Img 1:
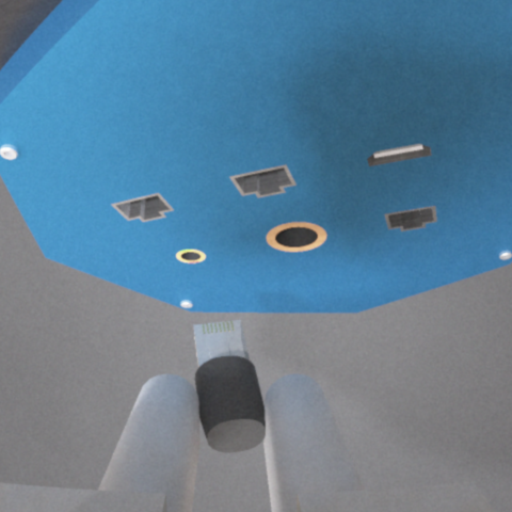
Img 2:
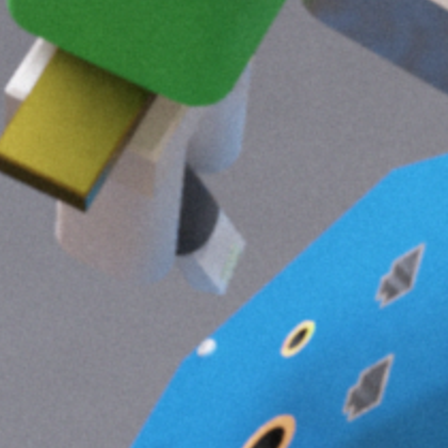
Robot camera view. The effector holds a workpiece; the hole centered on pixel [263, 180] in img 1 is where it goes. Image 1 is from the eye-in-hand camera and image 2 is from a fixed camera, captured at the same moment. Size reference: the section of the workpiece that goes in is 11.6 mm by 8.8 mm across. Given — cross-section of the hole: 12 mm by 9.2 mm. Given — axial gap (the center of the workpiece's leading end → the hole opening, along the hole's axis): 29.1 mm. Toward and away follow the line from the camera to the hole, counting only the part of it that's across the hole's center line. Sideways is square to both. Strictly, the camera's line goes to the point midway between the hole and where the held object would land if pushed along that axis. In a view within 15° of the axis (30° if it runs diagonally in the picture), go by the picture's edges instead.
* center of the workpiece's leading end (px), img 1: (217, 331)
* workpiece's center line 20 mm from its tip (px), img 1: (228, 390)
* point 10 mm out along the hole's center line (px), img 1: (264, 217)
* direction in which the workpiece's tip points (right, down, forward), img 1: [-0.13, -0.58, 0.80]
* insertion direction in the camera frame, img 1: [0.00, -0.91, 0.42]
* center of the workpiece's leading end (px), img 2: (220, 267)
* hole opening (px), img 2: (370, 387)
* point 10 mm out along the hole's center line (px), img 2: (334, 355)
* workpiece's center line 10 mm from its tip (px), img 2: (199, 239)
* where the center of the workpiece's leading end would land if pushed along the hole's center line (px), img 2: (325, 360)
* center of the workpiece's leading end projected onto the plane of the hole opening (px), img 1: (218, 229)
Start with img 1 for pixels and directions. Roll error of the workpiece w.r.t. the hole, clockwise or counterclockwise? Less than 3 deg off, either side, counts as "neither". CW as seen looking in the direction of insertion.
clockwise
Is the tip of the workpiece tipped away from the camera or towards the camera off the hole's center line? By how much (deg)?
29 deg away
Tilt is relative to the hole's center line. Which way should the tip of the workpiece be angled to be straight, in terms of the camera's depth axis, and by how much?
Toward the camera, 29°
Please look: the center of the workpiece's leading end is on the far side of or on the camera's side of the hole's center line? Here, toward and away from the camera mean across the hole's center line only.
far side
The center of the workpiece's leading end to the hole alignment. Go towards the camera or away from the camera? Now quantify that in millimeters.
22.9 mm towards
